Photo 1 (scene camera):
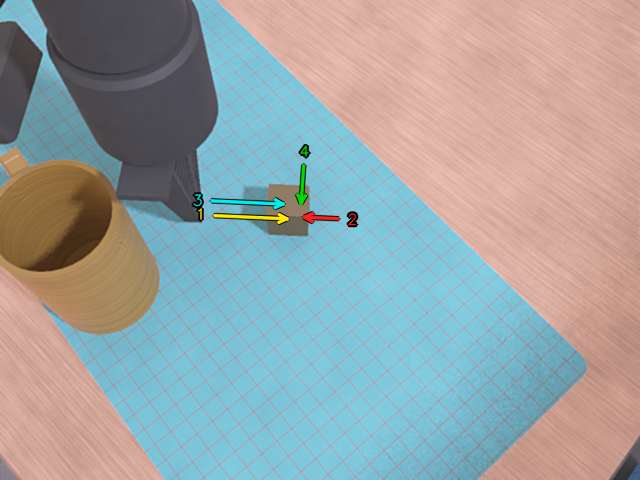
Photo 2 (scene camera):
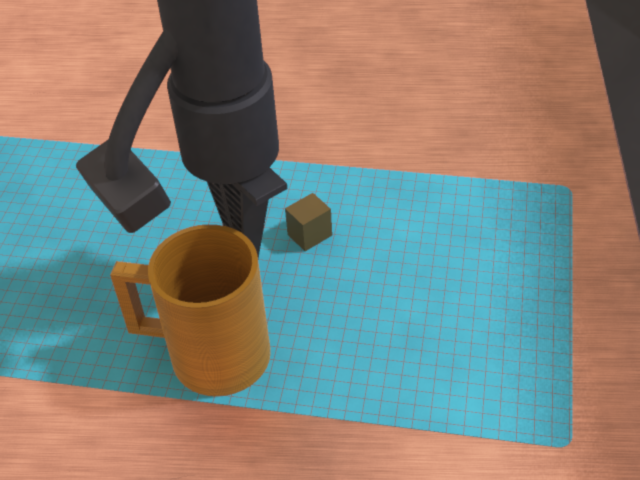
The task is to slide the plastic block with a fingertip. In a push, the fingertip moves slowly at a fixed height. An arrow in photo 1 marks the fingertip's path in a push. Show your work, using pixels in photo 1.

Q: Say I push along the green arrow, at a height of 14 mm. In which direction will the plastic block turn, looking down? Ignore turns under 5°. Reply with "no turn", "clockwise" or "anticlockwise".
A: Center of mass: [288, 210]
Path: [303, 165] to [301, 202]
Looking along the push, its line passes 8 mm left of the center of mass.
Pushing on the left turns it clockwise.
Answer: clockwise
